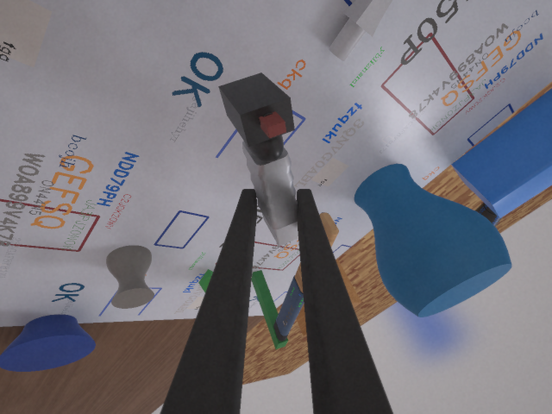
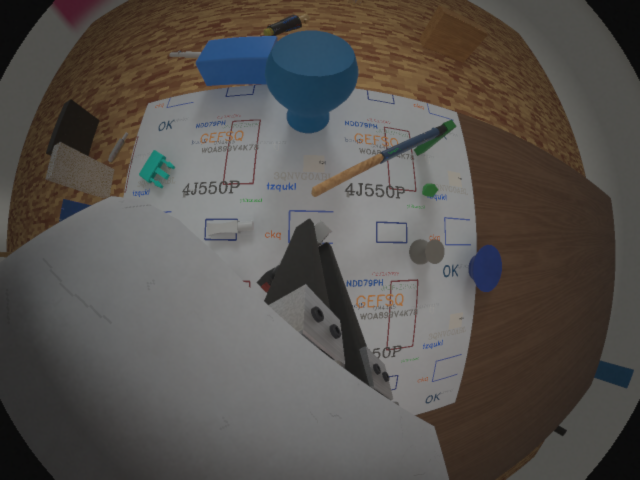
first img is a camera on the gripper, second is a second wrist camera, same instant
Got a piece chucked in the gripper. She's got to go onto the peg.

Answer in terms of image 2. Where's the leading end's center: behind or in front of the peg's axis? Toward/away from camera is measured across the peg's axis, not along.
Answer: in front
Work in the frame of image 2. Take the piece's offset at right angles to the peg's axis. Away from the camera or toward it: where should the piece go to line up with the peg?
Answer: Away from it
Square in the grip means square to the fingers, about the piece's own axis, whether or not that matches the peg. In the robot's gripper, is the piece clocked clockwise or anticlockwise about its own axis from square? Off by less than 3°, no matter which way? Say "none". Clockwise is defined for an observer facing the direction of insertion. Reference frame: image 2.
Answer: anticlockwise
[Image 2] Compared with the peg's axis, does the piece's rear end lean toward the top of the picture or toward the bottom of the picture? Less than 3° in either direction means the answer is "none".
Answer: down
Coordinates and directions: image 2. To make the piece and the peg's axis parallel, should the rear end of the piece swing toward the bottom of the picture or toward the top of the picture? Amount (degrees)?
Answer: 17° up
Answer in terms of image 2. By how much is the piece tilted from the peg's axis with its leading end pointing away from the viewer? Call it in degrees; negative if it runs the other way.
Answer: -8
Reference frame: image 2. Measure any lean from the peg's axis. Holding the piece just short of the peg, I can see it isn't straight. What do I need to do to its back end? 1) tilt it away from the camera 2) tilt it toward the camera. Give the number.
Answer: 2
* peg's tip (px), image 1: (329, 221)
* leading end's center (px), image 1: (281, 227)
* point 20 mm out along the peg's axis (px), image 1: (343, 191)
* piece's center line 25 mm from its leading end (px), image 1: (272, 183)
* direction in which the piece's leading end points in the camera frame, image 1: [0.16, 0.71, 0.68]
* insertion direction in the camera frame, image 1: [-0.16, 0.66, 0.73]
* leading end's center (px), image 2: (326, 225)
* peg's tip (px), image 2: (312, 193)
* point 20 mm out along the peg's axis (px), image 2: (287, 207)
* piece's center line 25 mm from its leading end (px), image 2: (302, 251)
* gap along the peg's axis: 0.0030 m
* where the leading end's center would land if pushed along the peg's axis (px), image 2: (330, 223)
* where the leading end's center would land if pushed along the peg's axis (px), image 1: (280, 231)
